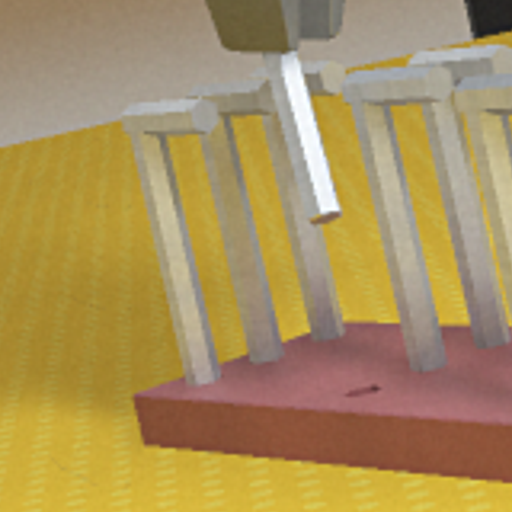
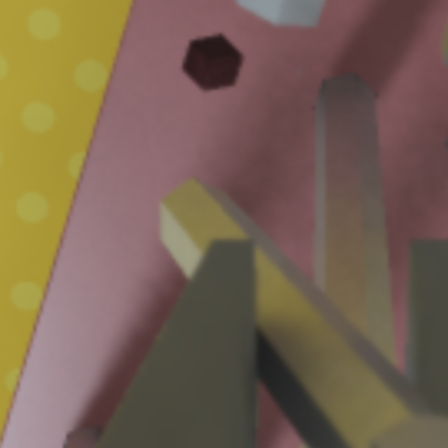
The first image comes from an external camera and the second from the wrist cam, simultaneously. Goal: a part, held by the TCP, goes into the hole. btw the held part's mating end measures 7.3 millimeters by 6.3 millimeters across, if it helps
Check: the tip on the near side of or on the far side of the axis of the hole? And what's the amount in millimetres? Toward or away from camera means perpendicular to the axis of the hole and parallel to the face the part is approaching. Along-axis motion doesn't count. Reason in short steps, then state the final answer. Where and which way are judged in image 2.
Image 2: tip at (192, 214), hole at (212, 62)
Image 1: tip at (325, 219), hole at (363, 391)
Let g be the gap along the axis, d the offset away from image 2's camera, and s the offset to the right in image 2
s ≈ 0.6 mm
In image 2 it looks 14.1 mm out along the axis: 0.43 g + 0.9 d = 14.1
In image 1 it looks 33.0 mm out along the axis: 0.98 g - 0.15 d + 0.14 s = 33.0
Solving: g = 33.5 mm, d = -0.4 mm
=> near side, 0.4 mm
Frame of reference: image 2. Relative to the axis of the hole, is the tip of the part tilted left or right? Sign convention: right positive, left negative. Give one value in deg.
-14
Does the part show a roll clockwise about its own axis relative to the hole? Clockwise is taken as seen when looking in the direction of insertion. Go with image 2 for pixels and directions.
no
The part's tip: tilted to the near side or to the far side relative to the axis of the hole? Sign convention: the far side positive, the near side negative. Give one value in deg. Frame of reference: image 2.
+19
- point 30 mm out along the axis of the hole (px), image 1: (328, 238)
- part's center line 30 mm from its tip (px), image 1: (285, 74)
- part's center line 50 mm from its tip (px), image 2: (357, 413)
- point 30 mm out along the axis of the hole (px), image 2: (189, 197)
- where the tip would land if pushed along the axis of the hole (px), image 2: (218, 60)
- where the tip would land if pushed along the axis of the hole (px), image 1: (364, 390)
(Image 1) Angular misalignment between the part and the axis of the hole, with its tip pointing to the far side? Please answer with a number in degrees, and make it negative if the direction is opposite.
-23
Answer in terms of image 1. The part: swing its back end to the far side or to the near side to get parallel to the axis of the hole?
near side
